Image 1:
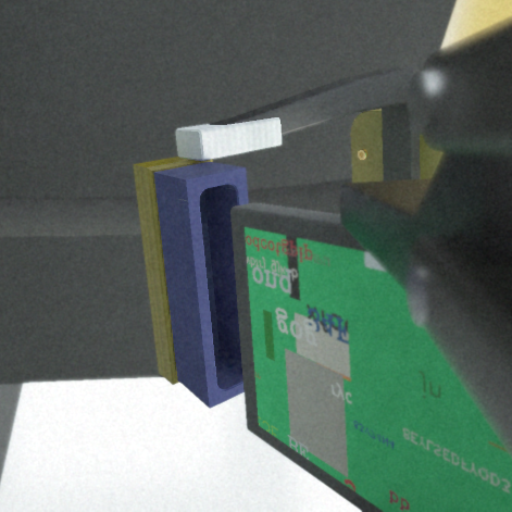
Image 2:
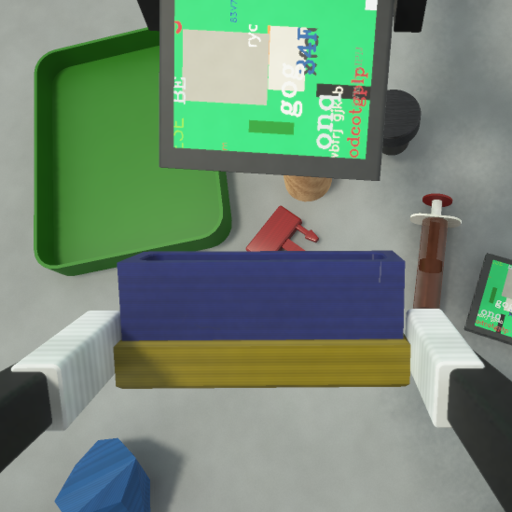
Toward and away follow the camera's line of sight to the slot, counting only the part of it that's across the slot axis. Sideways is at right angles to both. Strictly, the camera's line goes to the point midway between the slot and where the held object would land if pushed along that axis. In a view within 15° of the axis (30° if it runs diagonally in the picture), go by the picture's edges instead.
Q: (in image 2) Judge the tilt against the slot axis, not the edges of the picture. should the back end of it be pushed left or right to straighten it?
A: left
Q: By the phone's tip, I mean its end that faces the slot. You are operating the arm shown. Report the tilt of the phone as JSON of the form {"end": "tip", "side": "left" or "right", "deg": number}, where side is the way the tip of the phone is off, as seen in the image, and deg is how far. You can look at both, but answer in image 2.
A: {"end": "tip", "side": "left", "deg": 3}
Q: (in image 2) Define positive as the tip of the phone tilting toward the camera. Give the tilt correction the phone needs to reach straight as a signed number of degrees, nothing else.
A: 2
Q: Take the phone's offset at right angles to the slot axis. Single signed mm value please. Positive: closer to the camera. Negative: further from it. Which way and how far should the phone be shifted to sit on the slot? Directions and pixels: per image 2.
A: 6.2
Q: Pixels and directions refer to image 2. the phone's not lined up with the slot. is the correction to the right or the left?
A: to the left
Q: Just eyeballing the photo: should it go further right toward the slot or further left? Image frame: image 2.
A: It should go further left.
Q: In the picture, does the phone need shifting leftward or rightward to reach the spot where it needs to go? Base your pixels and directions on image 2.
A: It needs shifting leftward.
